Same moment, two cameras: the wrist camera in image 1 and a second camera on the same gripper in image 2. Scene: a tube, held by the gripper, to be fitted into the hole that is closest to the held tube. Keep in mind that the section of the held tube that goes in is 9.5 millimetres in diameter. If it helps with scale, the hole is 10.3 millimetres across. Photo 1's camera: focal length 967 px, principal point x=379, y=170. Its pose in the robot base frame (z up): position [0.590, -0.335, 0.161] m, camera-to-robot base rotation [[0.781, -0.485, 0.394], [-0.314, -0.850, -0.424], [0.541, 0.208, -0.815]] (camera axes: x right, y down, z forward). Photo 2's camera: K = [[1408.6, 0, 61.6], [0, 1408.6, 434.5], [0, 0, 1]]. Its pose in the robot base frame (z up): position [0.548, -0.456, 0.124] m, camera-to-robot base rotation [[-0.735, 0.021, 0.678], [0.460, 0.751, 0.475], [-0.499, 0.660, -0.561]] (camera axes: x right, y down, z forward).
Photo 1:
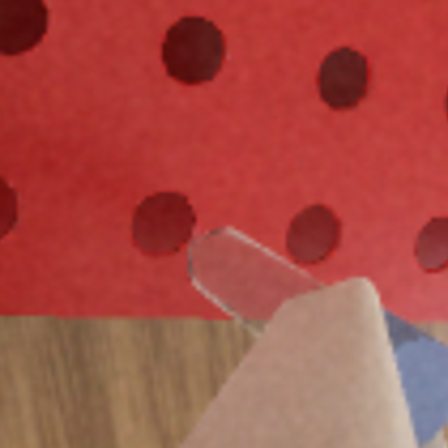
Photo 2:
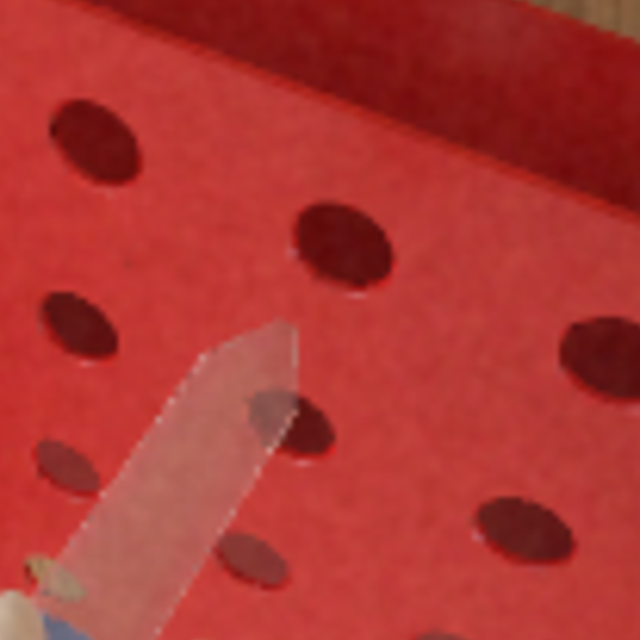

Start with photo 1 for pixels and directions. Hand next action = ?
It's lined up and straight, so guide it straight in.
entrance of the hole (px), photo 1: x=164, y=224
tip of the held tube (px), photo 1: x=196, y=245
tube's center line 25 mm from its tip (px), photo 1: x=276, y=301
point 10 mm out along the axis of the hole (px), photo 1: x=189, y=242
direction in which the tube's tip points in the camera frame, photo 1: [-0.54, -0.21, 0.82]
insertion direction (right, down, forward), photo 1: [-0.54, -0.21, 0.82]
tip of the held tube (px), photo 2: x=285, y=329
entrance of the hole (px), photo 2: x=339, y=250
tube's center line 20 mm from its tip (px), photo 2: x=184, y=481
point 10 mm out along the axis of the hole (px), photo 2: x=296, y=315
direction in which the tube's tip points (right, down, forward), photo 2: [0.50, -0.66, 0.56]
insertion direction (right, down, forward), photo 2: [0.50, -0.66, 0.56]
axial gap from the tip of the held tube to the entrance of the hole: 12.0 mm
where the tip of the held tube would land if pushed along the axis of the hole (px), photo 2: x=337, y=250
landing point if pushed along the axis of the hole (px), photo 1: x=166, y=223
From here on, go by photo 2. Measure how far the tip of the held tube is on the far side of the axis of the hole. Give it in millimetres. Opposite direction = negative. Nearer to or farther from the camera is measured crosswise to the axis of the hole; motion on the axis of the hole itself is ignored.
0.2
